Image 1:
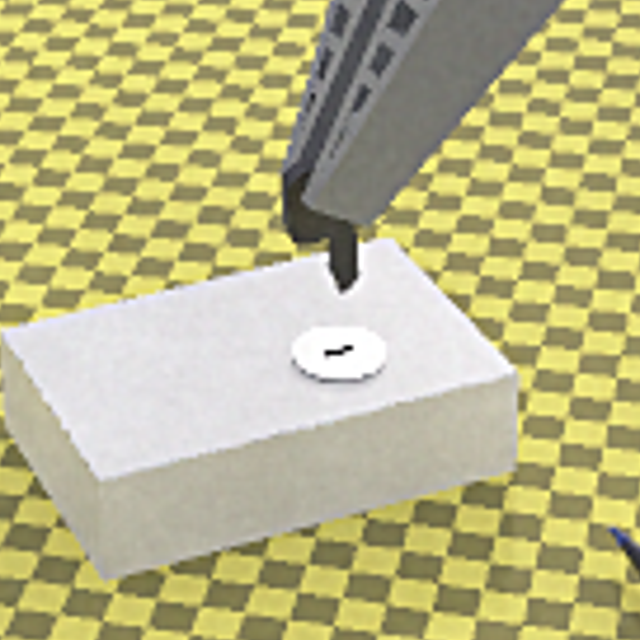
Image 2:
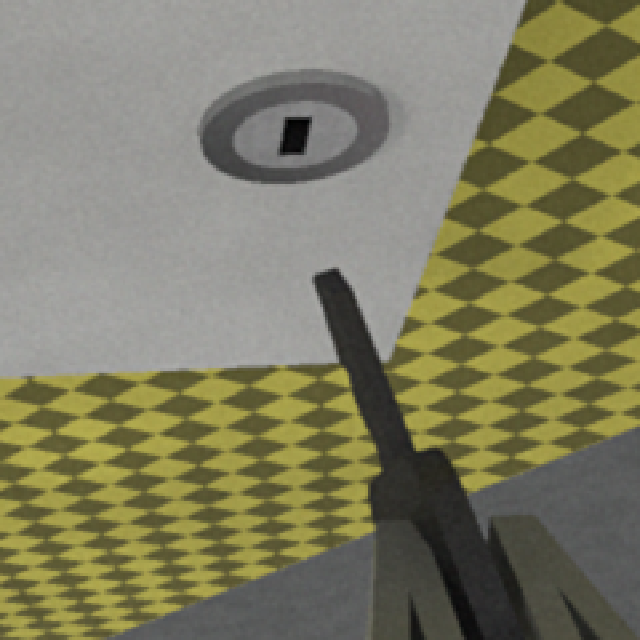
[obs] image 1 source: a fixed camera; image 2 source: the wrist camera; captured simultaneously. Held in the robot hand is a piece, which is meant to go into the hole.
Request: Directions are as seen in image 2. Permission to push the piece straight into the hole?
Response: Not yet. Tilt the piece's rear end 13 degrees to the left and 13 degrees nearer to the camera, pivoting on its leading end. Move the piece 1.1 mm to the left. Then slide it straight in.
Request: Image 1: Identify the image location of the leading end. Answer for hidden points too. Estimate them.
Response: (342, 288)
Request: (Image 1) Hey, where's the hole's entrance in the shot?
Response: (338, 351)
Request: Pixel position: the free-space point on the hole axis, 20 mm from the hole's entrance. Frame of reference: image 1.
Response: (339, 270)
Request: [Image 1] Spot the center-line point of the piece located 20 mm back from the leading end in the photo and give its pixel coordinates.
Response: (338, 226)
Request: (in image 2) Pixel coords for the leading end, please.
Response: (324, 273)
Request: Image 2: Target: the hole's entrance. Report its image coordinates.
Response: (294, 136)
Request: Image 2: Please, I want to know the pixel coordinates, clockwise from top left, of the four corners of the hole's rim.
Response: (284, 117), (312, 116), (304, 154), (277, 155)
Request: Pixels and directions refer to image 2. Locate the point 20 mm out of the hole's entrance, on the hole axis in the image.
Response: (317, 311)
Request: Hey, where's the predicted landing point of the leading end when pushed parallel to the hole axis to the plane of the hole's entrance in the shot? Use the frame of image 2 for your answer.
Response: (305, 133)
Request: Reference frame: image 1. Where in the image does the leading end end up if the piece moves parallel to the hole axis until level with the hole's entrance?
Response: (342, 353)
